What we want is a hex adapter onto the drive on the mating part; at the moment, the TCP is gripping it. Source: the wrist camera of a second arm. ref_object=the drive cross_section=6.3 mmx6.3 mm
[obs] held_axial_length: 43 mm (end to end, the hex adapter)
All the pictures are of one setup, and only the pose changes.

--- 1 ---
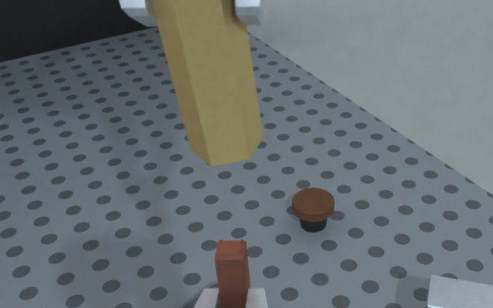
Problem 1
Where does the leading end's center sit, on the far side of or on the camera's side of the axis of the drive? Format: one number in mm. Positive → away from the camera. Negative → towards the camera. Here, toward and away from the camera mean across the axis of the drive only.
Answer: 0
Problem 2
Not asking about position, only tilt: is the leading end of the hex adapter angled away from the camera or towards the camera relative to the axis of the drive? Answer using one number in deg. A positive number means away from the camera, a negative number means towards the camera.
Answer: 7.0
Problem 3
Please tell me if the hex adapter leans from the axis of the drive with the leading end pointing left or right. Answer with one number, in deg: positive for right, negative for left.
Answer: 4.7
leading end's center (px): (227, 144)

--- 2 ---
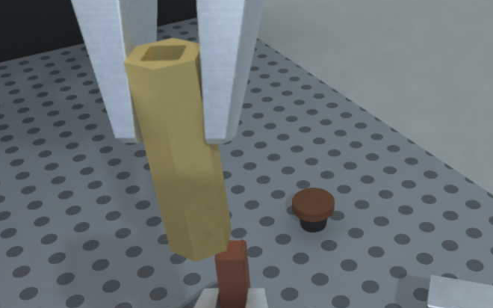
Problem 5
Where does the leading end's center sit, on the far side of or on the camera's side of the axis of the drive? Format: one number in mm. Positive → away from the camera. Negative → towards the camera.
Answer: 2
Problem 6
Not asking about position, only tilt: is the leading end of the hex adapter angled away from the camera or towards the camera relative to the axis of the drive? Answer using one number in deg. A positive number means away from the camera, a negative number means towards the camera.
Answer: 0.8
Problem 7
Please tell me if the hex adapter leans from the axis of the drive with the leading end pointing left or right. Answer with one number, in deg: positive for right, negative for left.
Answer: 2.0
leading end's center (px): (201, 240)
